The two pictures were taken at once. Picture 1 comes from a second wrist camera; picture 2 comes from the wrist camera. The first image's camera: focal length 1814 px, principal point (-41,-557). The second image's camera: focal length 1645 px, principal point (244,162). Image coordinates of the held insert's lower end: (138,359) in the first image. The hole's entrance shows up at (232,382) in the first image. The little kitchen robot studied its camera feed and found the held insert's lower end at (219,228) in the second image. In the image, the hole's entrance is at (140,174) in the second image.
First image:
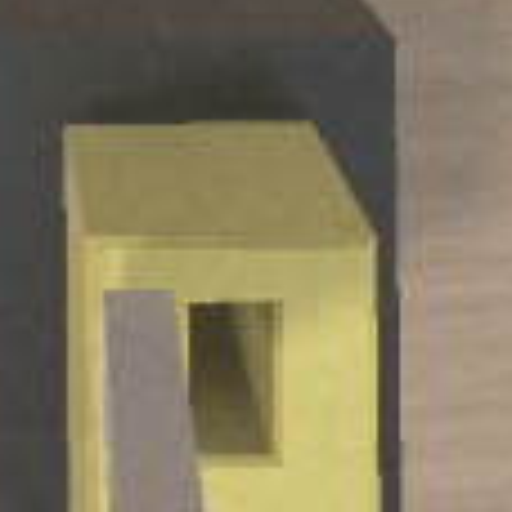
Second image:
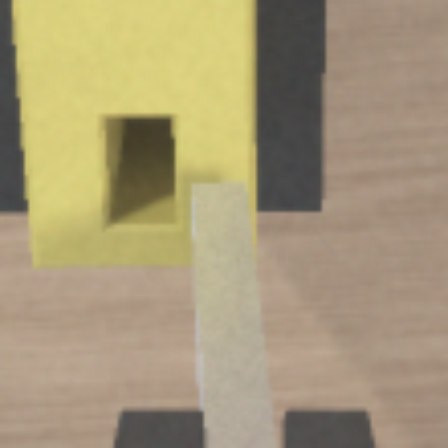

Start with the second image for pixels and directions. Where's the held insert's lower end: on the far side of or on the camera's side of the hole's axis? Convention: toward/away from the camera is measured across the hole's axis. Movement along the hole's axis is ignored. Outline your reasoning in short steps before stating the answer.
The second image: tip at (219,228), hole at (140,174)
The first image: tip at (138,359), hole at (232,382)
Let g be the gap along the axis, d the offset away from the second image's camera, and s the offset to the right in the second image
s ≈ 9.6 mm
In the second image it looks 5.1 mm out along the axis: 0.47 g + 0.88 d - 0.05 s = 5.1
In the first image it looks -4.1 mm out along the axis: 0.45 g - 0.82 d - 0.34 s = -4.1
Solving: g = 4.9 mm, d = 3.7 mm
Answer: far side
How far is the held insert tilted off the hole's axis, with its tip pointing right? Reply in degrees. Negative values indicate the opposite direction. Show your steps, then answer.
Tip at (219,228)
30 mm back along its center line: (231,382)
If it were straight, that would be at (214,378)
The difference has a component of 17.6 px right
At about 10.01 px/mm, that's 17.6 / 10.01 = 1.8 mm
Its rear end leans asin(1.8 / 30) = 3° that way, so its tip points left
Answer: -3
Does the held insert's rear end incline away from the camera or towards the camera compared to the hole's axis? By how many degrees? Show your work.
If it were straight, the held insert would be seen about 30° from end-on
It's seen about 31° from end-on
Its rear end leans 31 - 30 = 1° away from the camera, so its tip points towards the camera
Answer: 1 degree away
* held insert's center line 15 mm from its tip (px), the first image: (146,442)
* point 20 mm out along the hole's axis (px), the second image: (129,262)
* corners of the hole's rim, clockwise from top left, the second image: (103,119), (173,119), (176,227), (109,227)
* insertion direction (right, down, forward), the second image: [0.00, -0.46, 0.89]
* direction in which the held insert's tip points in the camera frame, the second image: [-0.05, -0.48, 0.88]
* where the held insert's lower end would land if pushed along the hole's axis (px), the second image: (219,208)
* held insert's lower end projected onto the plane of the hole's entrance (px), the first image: (132,334)
